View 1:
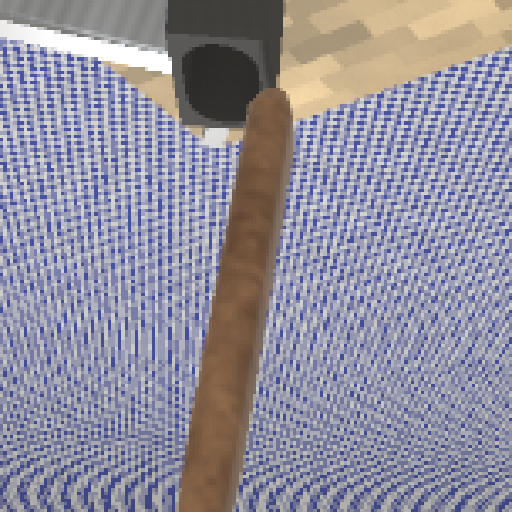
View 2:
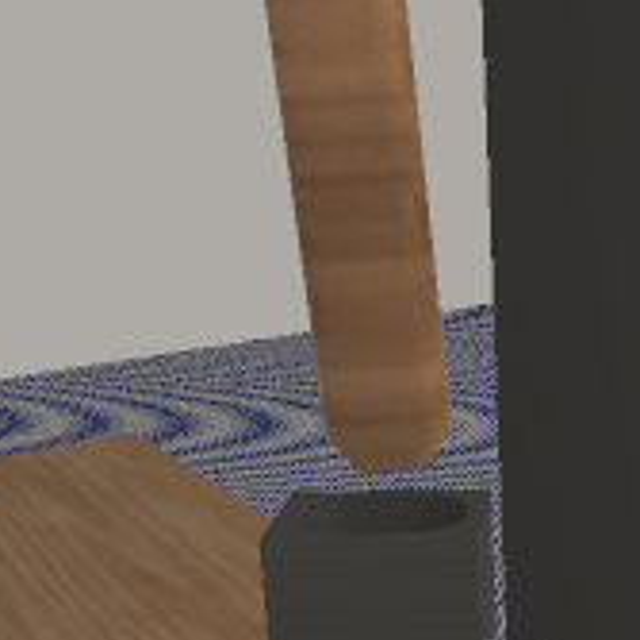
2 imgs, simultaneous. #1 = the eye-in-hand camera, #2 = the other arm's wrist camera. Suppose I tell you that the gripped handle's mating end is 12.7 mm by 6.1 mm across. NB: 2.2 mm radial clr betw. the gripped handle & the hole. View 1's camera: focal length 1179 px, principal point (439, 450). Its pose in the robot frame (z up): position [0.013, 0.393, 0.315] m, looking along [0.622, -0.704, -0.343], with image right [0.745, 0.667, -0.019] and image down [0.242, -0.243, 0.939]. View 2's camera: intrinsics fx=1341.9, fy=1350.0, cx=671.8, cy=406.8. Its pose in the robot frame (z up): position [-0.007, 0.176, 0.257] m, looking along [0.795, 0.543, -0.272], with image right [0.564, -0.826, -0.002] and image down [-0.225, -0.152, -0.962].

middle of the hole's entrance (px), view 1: (222, 85)
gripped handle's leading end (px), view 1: (276, 105)
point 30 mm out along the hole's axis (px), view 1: (202, 277)
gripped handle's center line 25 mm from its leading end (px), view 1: (249, 259)
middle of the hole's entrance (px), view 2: (380, 513)
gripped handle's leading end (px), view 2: (394, 465)
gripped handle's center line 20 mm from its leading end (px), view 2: (370, 275)
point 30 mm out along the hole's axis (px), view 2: (360, 205)
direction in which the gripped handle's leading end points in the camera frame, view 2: [0.05, 0.94, 0.34]
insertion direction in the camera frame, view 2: [0.00, 0.96, 0.28]
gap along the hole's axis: 2.4 mm
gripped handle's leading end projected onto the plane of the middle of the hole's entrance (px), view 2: (395, 487)
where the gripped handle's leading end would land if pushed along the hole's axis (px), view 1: (277, 90)

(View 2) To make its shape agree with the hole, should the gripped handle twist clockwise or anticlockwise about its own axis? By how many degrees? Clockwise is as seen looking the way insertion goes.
2° clockwise

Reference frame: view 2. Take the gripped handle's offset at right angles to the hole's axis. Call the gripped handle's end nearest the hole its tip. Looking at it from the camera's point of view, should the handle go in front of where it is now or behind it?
front

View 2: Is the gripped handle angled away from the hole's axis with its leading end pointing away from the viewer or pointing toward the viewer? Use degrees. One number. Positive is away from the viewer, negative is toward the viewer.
3

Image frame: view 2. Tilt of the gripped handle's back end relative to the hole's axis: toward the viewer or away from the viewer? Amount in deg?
3° toward

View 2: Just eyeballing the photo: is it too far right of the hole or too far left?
It's too far right.

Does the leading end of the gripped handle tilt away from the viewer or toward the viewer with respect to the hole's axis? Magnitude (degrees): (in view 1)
2° away
